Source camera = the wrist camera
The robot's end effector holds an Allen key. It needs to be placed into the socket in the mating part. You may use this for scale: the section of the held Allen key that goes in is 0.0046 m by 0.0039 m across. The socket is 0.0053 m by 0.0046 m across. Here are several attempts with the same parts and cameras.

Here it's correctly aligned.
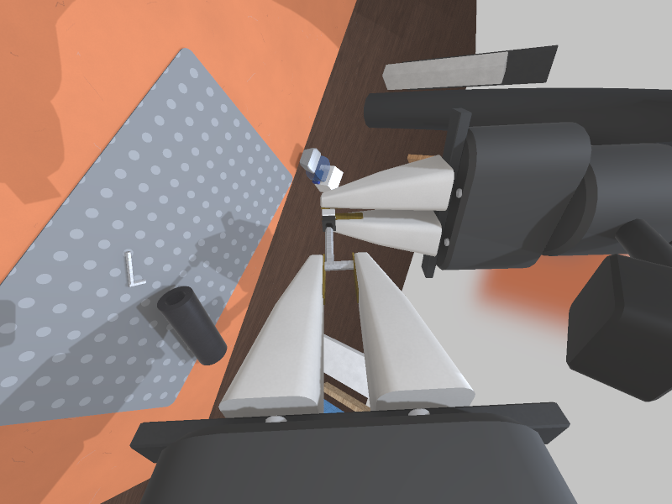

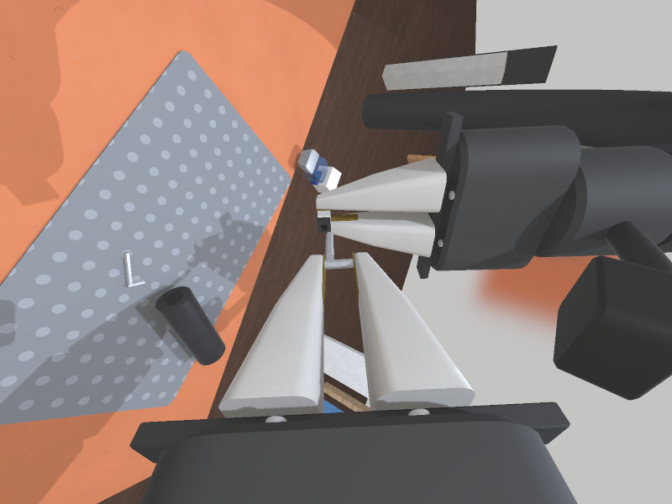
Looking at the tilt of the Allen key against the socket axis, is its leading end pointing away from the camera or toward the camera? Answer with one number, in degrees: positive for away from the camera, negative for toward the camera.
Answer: 7
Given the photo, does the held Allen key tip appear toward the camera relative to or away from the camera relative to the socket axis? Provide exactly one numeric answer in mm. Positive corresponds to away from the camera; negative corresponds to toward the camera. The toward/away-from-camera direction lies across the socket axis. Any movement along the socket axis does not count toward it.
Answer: 1.3
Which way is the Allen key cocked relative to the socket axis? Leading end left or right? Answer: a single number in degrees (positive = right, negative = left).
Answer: 1
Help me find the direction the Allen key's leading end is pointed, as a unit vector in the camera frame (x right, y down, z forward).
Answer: [-0.02, -0.50, 0.87]
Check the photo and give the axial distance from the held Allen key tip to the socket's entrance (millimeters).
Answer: 5.6 mm

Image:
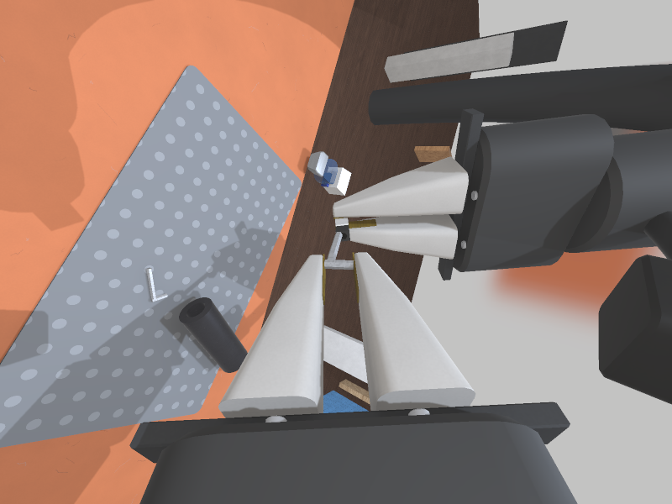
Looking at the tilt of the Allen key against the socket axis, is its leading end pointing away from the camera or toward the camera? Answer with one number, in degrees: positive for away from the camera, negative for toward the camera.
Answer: 9
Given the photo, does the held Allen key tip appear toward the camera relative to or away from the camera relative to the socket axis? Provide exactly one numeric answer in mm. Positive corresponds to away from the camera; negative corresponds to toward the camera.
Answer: -1.8
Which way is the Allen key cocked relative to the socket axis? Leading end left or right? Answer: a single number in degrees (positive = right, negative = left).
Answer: 9
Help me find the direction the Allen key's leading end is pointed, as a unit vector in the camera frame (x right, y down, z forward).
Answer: [0.15, -0.49, 0.86]
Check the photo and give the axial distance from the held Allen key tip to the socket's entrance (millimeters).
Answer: 0.6 mm

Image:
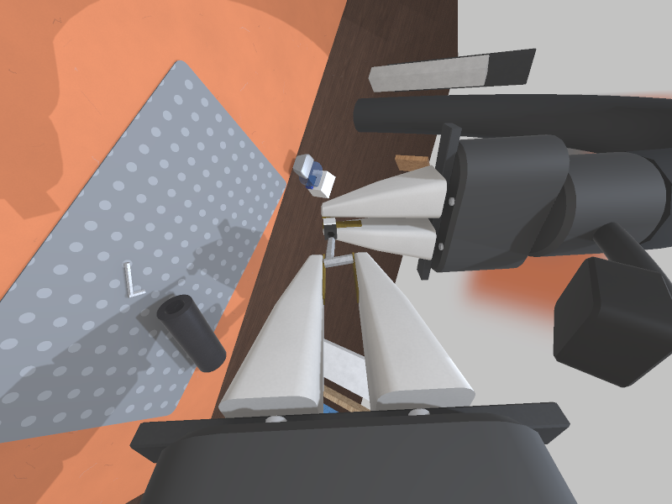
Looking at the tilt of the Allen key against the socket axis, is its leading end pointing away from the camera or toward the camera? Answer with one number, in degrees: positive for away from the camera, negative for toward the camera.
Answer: 16
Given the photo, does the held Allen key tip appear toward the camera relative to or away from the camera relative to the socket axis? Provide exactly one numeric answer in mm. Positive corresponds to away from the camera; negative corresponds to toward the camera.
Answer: -1.4
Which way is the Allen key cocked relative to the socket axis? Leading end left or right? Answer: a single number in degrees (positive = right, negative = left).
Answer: 4
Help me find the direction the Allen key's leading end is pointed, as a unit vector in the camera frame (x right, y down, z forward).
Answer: [0.02, -0.37, 0.93]
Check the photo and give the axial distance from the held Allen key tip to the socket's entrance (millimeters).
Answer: 8.4 mm

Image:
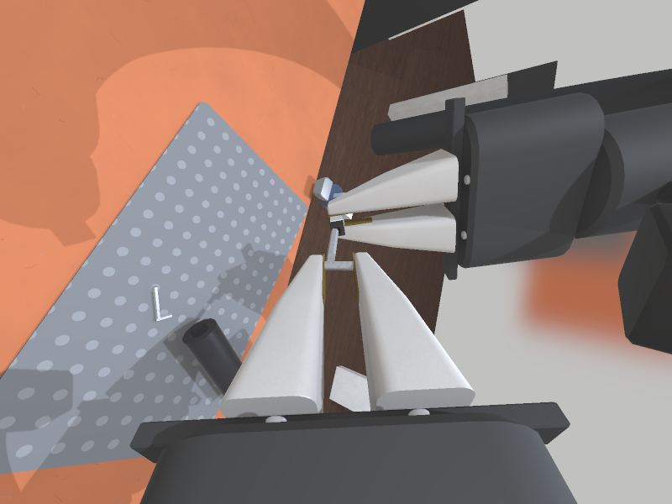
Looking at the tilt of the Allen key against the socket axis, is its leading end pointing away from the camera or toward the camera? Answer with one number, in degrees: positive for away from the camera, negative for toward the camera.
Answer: -6
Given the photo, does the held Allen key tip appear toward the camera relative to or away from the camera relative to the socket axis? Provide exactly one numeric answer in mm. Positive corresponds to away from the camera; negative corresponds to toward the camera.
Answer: -0.3
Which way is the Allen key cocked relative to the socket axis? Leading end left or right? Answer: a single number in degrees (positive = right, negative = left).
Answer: 4
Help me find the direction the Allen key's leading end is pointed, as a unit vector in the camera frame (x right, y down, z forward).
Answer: [0.08, -0.57, 0.82]
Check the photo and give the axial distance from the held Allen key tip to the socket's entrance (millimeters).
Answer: 1.0 mm
